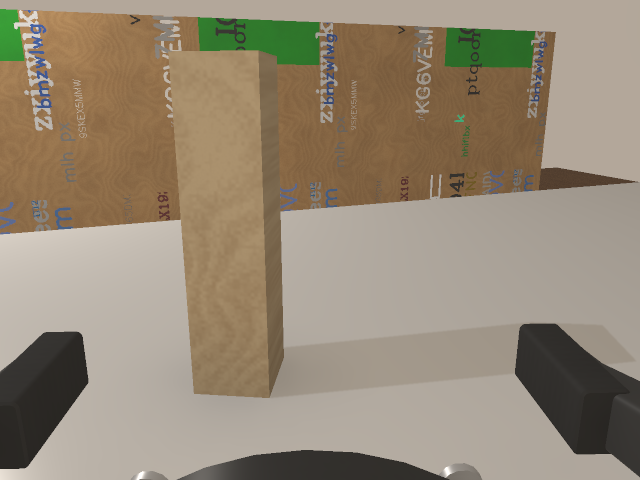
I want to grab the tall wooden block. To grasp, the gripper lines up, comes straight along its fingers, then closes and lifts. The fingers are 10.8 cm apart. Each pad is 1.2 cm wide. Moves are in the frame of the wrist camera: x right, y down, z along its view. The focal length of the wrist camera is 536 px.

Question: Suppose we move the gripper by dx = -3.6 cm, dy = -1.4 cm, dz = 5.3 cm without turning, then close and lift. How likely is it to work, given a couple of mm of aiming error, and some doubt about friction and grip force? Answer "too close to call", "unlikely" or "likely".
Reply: likely
